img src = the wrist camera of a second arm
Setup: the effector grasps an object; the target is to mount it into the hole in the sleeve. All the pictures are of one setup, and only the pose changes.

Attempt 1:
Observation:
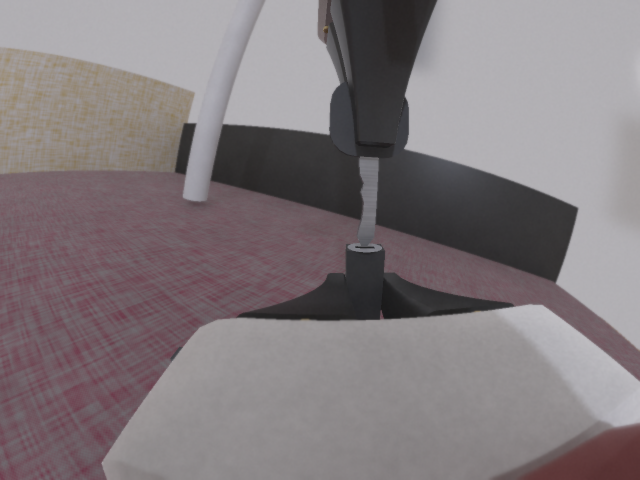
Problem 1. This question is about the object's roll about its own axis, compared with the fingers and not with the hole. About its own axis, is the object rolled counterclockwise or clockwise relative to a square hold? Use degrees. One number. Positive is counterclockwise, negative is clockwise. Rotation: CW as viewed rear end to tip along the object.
0

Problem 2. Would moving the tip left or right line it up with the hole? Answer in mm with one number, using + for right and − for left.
0

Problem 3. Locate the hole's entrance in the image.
[364, 247]

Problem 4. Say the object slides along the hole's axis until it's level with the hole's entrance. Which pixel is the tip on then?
[363, 250]

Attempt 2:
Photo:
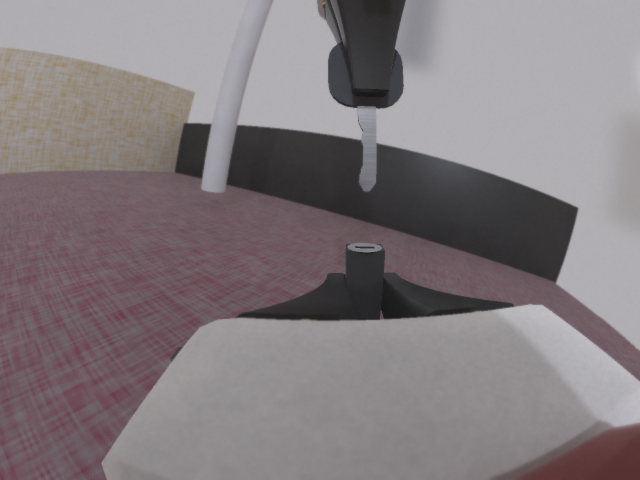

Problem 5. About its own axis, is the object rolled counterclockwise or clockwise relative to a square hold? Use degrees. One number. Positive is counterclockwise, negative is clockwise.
0

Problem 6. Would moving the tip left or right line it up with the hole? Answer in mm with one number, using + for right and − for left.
0

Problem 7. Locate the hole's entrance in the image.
[364, 247]

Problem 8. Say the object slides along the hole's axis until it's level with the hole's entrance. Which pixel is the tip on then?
[364, 247]

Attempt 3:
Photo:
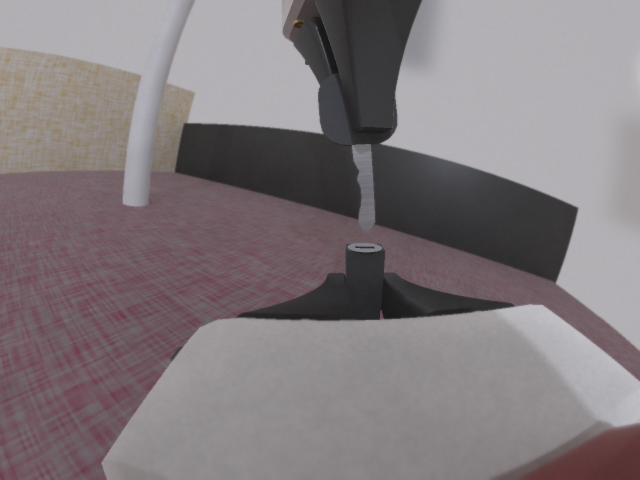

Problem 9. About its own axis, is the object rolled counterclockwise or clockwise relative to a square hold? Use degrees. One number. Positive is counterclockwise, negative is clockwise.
-21

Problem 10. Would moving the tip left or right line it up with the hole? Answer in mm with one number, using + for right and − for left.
0

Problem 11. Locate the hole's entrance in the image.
[364, 247]

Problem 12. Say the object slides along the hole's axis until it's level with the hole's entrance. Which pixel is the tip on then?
[365, 248]

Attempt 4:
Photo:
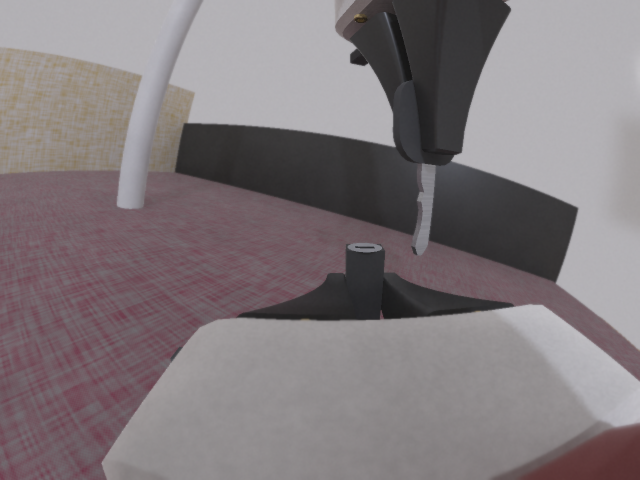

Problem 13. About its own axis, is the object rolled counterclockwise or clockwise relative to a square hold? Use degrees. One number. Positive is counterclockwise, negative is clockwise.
4

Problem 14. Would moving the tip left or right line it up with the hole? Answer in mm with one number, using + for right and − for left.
-18

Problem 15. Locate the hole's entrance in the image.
[364, 247]

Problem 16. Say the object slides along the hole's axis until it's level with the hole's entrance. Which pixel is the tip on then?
[417, 255]

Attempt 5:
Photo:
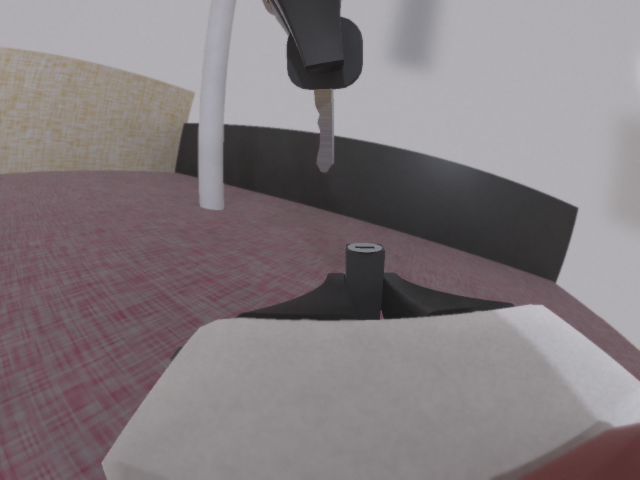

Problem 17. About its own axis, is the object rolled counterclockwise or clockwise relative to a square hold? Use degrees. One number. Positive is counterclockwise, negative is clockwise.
-19

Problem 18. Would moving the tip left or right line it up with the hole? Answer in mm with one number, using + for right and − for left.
15

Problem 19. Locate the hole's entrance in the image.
[364, 247]

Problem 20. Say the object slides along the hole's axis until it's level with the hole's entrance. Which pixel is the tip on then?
[324, 243]

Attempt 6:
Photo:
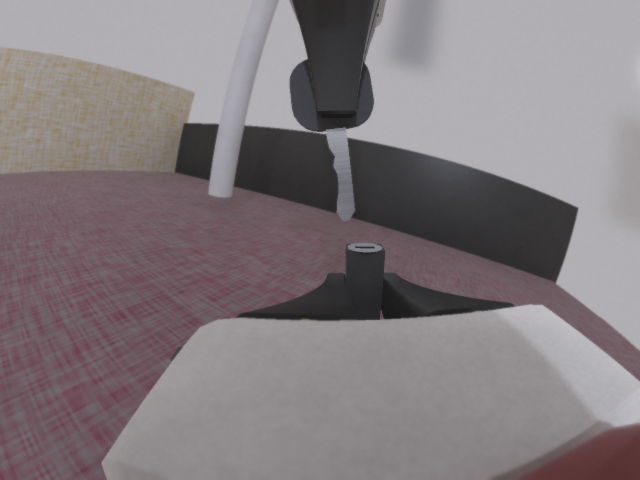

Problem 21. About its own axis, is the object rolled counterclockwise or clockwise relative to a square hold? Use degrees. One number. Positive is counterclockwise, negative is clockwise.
0

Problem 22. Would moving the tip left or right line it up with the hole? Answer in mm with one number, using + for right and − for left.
7

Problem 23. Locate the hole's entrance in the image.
[364, 247]

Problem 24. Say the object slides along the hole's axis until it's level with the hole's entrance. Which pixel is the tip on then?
[345, 252]

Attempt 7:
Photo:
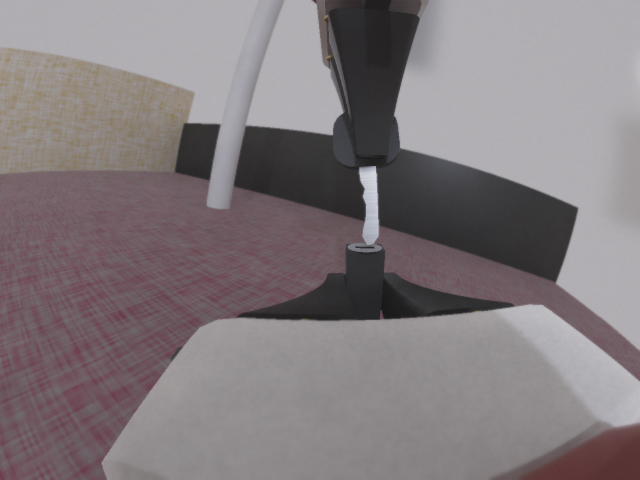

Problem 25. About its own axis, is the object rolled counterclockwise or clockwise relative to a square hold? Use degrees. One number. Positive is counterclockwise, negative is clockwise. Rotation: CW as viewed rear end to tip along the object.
-13

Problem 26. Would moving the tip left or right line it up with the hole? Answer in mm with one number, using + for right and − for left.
-2

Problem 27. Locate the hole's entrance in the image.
[364, 247]

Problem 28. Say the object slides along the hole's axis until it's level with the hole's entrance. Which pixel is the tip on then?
[370, 247]

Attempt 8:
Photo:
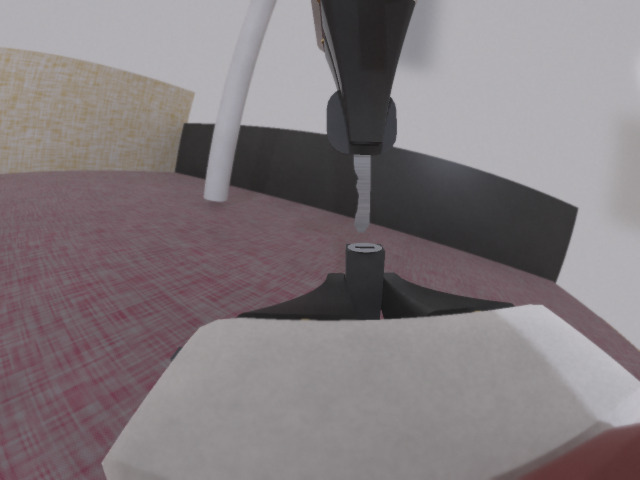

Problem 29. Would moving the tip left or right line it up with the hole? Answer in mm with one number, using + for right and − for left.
2

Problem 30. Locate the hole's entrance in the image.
[364, 247]

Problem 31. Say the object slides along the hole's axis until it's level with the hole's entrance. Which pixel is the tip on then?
[360, 241]
